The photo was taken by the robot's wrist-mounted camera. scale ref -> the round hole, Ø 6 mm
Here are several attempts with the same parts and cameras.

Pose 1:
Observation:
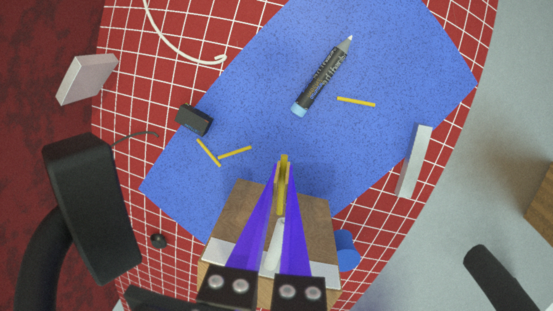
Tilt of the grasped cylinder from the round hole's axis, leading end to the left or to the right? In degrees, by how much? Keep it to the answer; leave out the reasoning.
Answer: 9° right
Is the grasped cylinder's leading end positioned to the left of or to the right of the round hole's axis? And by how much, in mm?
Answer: 6 mm left
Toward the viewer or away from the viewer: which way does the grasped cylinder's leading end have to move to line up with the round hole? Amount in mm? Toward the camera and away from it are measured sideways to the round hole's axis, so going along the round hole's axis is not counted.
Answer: 5 mm toward
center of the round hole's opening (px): [284, 221]
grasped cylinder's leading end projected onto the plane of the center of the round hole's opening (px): [278, 216]

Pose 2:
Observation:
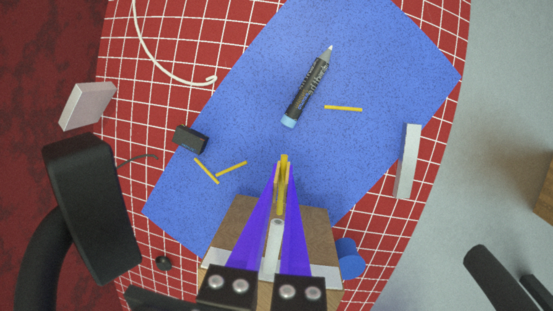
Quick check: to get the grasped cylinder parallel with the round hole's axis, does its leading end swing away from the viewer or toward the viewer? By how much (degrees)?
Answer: 6° toward
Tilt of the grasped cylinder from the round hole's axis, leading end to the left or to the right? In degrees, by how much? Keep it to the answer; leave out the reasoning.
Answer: 4° right
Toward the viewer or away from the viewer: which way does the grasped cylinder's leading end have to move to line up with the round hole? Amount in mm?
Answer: 2 mm toward
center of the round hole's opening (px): [277, 221]
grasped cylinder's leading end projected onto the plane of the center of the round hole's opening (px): [277, 220]

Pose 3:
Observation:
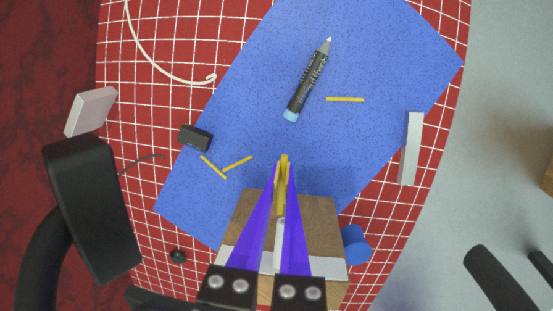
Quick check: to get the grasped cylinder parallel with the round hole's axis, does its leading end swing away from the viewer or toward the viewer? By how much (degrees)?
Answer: 1° toward
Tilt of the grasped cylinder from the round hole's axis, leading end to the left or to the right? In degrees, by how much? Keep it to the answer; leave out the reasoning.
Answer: 1° right
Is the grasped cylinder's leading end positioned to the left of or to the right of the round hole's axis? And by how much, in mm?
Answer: 5 mm left
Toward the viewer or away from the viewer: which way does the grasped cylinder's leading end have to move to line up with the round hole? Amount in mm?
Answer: 6 mm away
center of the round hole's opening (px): [284, 221]
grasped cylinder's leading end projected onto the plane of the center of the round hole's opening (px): [277, 225]

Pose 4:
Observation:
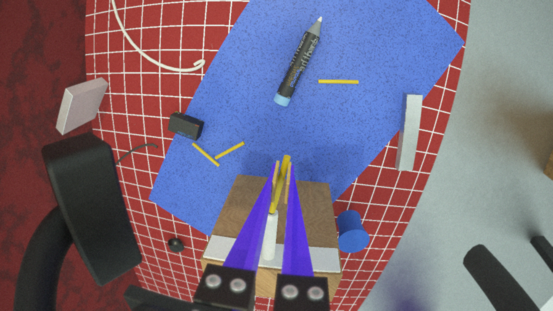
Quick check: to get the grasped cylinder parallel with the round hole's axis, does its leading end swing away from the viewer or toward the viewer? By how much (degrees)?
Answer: 1° away
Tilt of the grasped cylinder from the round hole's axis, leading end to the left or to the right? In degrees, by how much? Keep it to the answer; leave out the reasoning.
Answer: 9° left
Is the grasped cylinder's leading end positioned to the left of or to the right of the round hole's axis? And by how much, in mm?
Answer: 1 mm right
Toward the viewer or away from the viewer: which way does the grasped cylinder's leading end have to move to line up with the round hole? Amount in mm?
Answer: 2 mm away
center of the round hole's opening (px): [271, 212]
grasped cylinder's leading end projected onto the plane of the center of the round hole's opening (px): [271, 213]

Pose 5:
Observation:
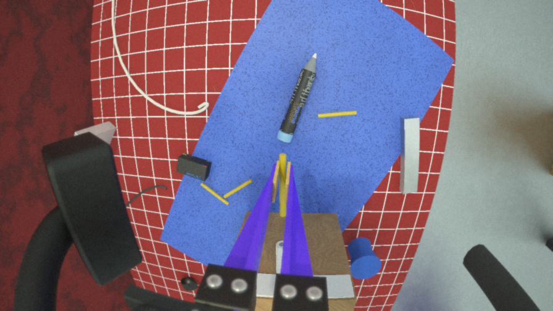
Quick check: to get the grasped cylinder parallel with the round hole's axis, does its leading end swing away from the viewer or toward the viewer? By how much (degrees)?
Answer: 0°
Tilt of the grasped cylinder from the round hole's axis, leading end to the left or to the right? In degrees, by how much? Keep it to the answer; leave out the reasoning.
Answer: 0°
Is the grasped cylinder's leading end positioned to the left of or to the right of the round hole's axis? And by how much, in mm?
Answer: 0 mm
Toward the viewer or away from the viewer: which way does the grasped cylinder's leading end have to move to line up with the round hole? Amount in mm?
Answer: 0 mm
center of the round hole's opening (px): [282, 244]
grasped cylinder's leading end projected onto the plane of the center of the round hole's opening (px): [283, 244]

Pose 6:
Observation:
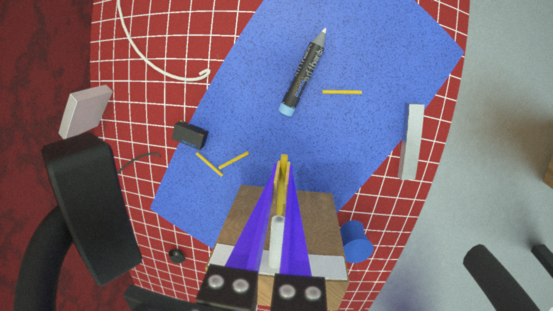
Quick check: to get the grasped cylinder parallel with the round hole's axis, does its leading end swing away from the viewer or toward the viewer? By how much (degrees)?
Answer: 0°
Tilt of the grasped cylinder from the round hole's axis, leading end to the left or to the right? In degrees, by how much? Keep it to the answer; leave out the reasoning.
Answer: 0°
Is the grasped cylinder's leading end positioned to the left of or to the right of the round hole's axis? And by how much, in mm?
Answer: 0 mm
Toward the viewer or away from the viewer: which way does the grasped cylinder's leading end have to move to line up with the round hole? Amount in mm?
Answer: 0 mm
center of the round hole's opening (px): [278, 218]
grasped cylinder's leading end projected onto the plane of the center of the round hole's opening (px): [278, 218]

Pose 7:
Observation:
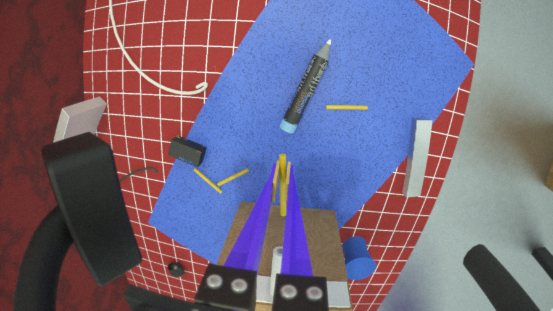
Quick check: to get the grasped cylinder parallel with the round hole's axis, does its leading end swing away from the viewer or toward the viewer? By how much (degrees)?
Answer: 2° away
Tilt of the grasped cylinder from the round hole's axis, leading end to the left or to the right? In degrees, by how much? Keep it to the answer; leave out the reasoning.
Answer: 5° right
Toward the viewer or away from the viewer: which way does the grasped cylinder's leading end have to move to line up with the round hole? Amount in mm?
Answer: 19 mm toward
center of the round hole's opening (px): [280, 250]
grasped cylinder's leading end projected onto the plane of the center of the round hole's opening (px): [281, 234]

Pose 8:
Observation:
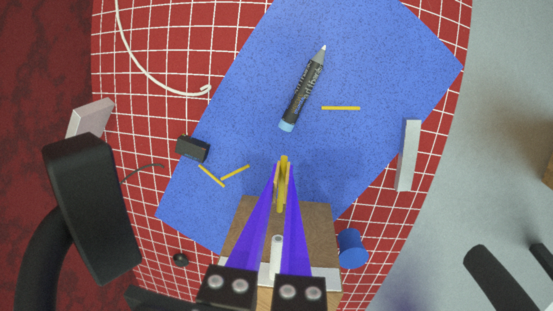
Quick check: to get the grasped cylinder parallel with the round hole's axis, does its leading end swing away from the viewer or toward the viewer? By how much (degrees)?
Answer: 5° toward
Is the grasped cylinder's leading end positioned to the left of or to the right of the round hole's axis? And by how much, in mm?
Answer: 1 mm left
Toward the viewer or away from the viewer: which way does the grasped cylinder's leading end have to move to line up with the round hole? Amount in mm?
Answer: 1 mm toward
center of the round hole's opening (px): [278, 238]
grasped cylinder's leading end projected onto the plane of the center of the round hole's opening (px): [276, 237]
